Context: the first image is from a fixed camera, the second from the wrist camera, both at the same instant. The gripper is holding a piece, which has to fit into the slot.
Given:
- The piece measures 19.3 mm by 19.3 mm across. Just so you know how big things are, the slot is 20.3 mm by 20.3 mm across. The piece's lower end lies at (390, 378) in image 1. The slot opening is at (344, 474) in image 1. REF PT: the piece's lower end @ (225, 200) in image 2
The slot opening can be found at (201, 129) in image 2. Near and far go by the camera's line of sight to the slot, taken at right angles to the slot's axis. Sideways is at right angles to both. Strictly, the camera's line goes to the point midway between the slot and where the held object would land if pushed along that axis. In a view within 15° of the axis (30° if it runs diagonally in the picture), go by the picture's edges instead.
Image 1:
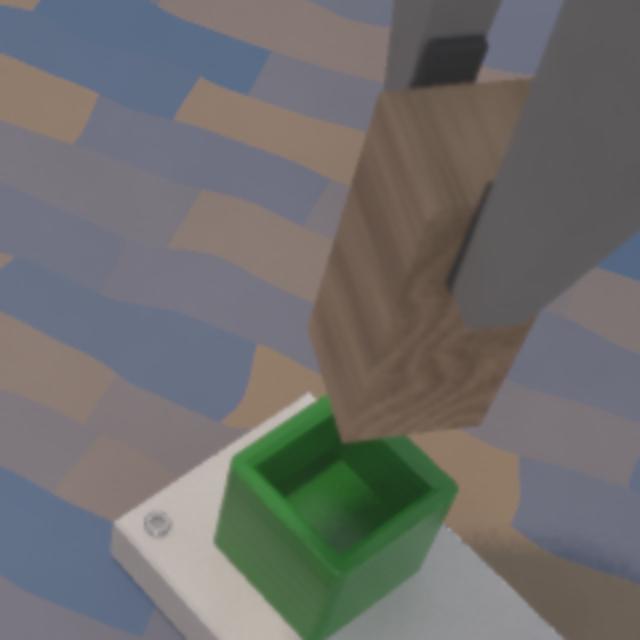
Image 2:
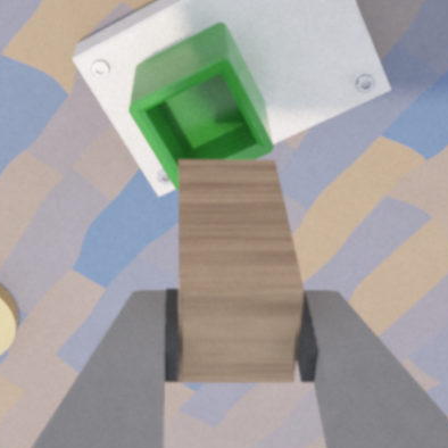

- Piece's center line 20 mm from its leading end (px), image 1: (428, 287)
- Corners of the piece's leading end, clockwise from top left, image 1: (312, 334), (434, 320), (472, 425), (345, 440)
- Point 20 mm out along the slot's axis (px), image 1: (370, 402)
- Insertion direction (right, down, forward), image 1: [-0.01, 0.51, 0.86]
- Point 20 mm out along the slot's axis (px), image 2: (202, 169)
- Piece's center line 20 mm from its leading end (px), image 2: (230, 253)
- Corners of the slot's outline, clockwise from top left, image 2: (144, 113), (221, 74), (258, 145), (184, 179)
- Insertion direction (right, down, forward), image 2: [0.01, -0.57, 0.82]
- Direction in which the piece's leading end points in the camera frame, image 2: [0.00, -0.56, 0.83]
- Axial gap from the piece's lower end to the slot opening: 32 mm
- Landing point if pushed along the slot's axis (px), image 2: (220, 132)
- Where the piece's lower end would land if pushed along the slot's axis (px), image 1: (346, 498)
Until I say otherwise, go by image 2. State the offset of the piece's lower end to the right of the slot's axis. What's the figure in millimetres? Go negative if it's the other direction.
+4
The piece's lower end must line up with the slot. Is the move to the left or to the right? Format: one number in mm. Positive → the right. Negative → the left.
-4
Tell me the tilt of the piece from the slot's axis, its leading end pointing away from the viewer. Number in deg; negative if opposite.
+1
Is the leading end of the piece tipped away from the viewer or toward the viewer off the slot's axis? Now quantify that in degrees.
1 deg away
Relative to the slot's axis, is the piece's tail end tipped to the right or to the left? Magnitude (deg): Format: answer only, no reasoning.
1 deg right
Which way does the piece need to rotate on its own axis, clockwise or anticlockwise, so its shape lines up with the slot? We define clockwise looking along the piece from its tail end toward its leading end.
Anticlockwise
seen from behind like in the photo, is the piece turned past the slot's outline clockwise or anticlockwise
clockwise
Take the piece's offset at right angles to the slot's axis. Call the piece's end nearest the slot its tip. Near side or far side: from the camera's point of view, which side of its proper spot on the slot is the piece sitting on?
Far side
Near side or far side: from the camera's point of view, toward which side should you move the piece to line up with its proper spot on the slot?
Near side
